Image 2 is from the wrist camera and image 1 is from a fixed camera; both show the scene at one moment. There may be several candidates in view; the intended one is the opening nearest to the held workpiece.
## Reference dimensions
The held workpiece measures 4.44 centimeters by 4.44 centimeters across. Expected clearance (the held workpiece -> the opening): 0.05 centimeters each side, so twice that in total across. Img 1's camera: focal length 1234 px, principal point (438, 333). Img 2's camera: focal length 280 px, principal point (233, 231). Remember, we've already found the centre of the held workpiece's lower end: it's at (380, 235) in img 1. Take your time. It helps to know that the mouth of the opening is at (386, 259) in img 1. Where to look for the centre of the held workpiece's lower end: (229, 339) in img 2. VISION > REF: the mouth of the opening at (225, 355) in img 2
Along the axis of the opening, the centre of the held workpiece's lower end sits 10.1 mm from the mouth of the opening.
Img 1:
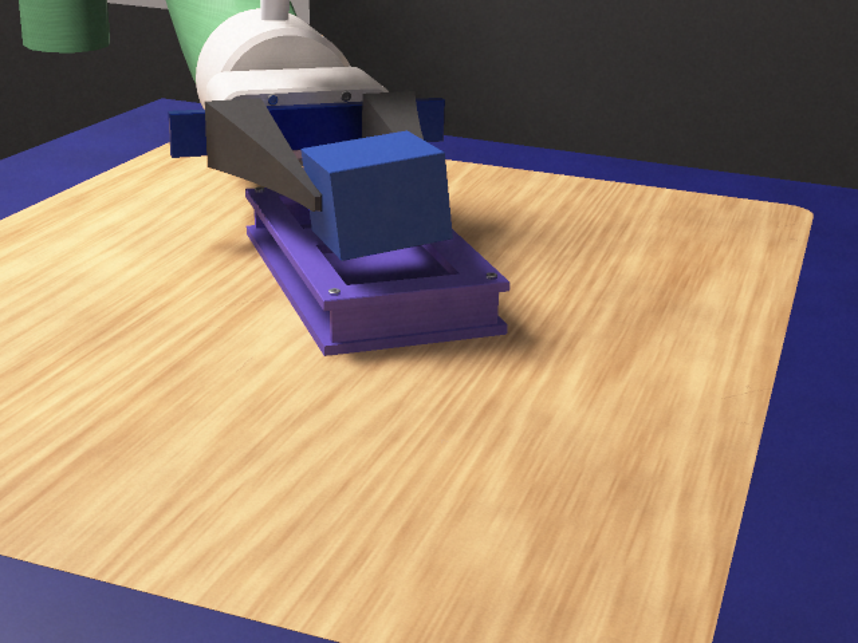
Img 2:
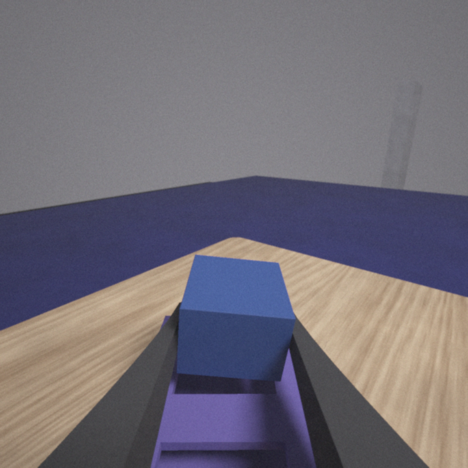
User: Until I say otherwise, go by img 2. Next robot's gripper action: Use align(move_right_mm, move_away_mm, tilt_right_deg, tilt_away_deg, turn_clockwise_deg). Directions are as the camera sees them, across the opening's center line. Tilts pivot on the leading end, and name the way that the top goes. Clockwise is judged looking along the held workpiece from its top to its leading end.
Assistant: align(-2.3, 0.3, -6, 4, 0)
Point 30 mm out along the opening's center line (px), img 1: (387, 186)
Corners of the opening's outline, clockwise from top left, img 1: (315, 244), (421, 235), (460, 273), (346, 285)
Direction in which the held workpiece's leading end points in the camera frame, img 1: [0.09, 0.92, 0.38]
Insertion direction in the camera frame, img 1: [-0.03, 0.91, 0.41]
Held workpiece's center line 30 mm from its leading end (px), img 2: (236, 288)
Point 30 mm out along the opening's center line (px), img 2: (224, 304)
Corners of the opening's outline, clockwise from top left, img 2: (187, 327), (264, 327), (276, 393), (171, 394)
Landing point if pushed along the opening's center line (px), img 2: (229, 356)
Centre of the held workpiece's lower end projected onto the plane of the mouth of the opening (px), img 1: (380, 259)
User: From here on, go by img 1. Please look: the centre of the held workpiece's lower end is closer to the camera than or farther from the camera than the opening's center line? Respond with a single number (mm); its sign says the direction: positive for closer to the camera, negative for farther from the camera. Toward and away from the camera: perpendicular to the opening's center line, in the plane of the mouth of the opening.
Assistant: 0.4
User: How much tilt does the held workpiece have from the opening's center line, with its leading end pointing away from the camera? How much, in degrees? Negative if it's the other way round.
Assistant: -2
